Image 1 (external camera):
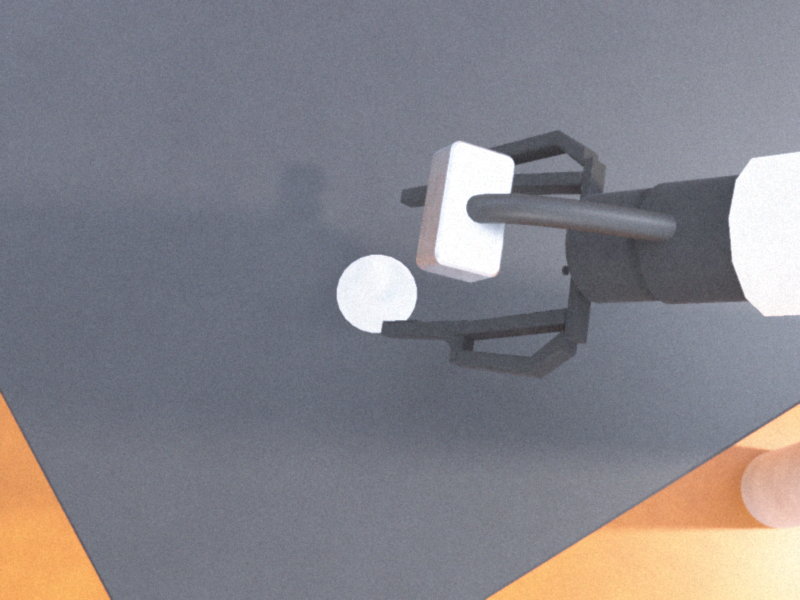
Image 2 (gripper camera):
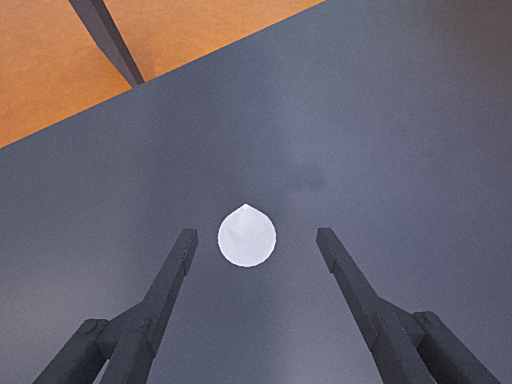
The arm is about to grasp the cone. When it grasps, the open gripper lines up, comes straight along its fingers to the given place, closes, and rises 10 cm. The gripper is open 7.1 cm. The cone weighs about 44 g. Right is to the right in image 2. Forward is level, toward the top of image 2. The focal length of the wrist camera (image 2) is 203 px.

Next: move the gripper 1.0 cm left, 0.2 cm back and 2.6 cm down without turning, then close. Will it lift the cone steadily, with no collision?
No

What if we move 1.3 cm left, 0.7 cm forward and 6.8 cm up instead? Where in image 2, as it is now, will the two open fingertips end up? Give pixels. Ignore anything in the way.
(105, 161) and (339, 162)

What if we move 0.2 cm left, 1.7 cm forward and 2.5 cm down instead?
(205, 219) and (300, 219)

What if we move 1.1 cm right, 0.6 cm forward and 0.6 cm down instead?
(218, 229) and (329, 228)
